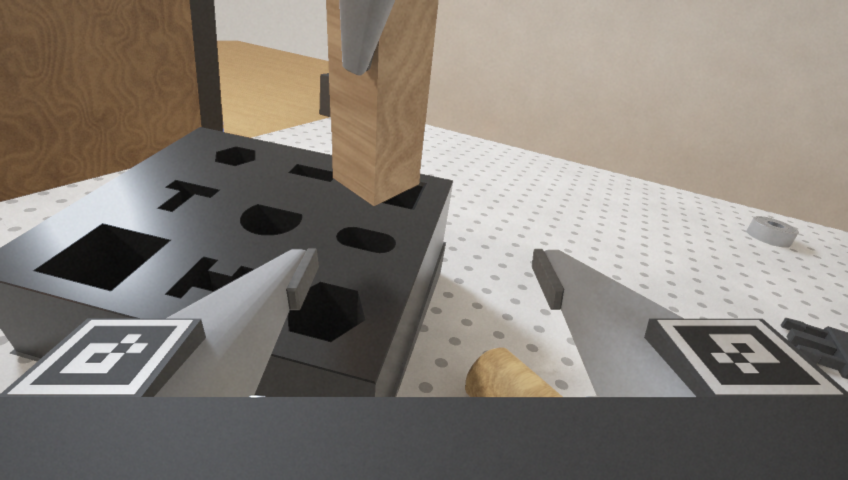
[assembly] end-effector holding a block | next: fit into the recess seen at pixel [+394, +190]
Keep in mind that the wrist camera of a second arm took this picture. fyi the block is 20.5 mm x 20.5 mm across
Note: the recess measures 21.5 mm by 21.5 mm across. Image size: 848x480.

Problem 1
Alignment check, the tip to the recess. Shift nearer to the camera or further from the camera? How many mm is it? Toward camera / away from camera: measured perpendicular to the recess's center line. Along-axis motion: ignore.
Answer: further, 40 mm

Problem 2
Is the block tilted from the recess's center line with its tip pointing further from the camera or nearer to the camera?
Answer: further

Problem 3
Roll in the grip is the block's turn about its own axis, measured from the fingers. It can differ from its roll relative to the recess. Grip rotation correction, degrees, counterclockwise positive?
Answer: +30°

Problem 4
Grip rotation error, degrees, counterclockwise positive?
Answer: -30°

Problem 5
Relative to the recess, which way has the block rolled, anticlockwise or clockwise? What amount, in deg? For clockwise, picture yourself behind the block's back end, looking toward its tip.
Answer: clockwise, 30 degrees

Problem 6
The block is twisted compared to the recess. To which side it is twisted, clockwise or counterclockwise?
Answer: Clockwise
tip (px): [376, 182]
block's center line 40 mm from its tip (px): [380, 62]
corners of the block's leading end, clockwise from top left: [335, 179], [378, 161], [416, 185], [374, 206]
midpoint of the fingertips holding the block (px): [376, 49]
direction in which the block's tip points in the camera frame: [-0.10, 0.75, 0.65]
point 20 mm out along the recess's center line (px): [397, 149]
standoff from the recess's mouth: 27 mm
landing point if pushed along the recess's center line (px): [373, 244]
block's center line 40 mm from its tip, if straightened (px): [382, 59]
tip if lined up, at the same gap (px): [398, 133]
